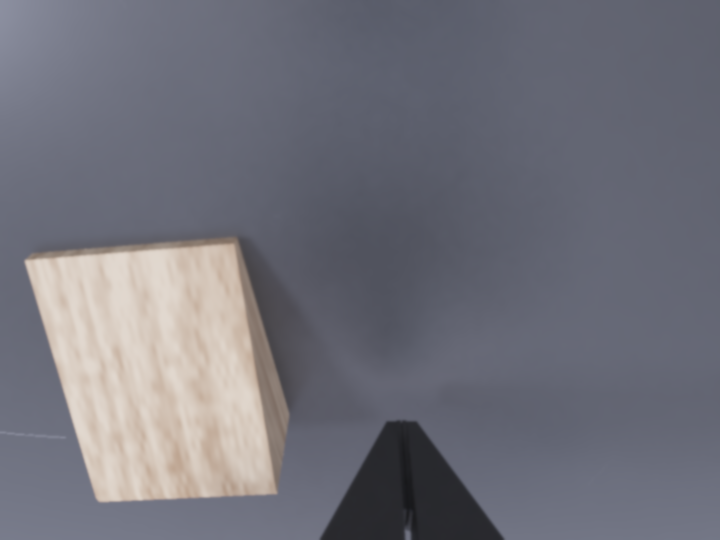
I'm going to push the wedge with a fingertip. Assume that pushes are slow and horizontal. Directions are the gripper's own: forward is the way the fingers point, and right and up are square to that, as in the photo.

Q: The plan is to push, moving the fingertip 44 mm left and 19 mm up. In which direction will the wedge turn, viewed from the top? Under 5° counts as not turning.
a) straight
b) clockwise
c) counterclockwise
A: c

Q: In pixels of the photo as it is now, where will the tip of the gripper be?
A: (232, 383)

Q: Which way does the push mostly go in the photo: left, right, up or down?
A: left
